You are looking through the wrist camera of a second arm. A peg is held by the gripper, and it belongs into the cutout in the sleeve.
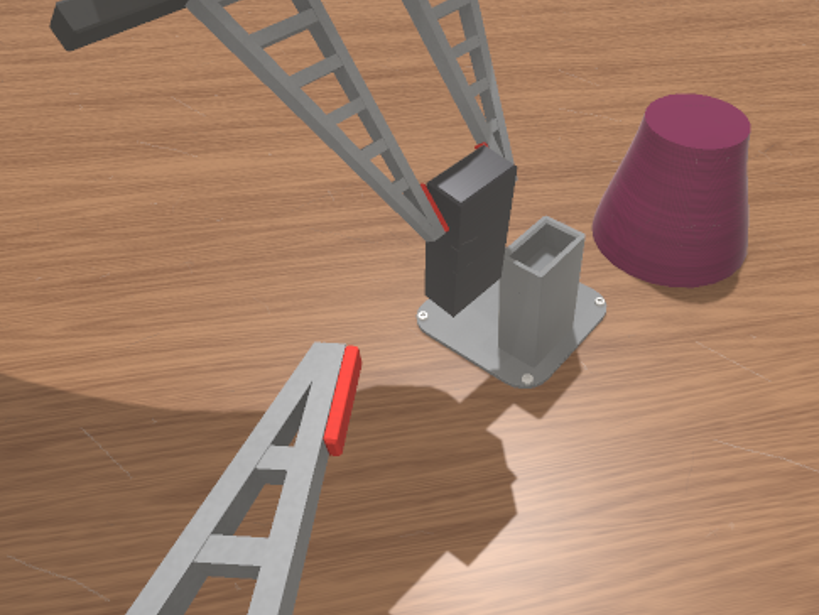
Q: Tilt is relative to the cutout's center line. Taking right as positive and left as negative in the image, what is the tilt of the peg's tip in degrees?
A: -5°

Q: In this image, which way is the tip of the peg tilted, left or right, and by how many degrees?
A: Left, 5 degrees

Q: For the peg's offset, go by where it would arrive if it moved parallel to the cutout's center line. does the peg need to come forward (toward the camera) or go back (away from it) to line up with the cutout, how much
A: back, 28.4 mm

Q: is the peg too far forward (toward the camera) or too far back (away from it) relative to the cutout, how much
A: too far forward, 28.4 mm

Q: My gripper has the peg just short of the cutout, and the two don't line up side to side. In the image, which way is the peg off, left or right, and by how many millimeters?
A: Left, 26.9 mm

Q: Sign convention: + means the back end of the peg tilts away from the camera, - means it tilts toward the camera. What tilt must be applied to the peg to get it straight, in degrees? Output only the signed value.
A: +6
